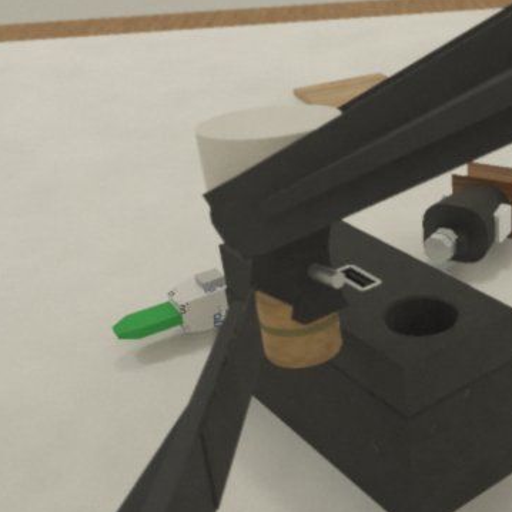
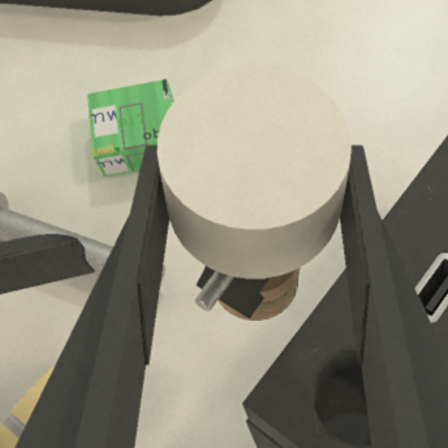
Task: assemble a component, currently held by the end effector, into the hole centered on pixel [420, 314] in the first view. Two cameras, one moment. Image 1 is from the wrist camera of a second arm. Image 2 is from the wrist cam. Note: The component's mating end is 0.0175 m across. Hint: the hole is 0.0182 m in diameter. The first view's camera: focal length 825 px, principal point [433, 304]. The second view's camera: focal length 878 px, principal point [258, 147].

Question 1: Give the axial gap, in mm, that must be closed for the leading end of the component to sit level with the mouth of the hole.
0.9 mm
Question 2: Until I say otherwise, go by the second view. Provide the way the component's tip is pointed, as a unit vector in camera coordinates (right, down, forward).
[0.00, 0.53, 0.85]
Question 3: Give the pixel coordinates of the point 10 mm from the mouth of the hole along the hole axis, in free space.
[362, 381]
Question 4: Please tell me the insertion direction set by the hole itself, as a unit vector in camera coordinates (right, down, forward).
[0.08, 0.49, 0.87]
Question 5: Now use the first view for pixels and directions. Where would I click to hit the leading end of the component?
[304, 349]
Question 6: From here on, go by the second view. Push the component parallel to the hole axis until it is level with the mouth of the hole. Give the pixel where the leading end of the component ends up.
[255, 283]
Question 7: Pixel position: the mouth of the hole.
[361, 395]
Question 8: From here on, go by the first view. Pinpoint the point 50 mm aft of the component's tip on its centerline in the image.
[271, 134]
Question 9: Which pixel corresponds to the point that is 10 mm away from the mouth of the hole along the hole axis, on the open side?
[418, 279]
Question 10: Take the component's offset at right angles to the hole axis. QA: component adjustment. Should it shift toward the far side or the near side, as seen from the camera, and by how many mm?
Far side, 11.7 mm
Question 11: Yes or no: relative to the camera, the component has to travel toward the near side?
No
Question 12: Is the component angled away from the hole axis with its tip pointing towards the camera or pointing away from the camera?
towards
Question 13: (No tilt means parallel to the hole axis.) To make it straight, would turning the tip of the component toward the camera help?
No
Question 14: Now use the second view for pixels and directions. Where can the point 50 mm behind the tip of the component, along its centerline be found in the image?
[254, 152]
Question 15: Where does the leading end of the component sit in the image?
[255, 281]
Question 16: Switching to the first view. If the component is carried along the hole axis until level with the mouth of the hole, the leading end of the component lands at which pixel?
[304, 352]
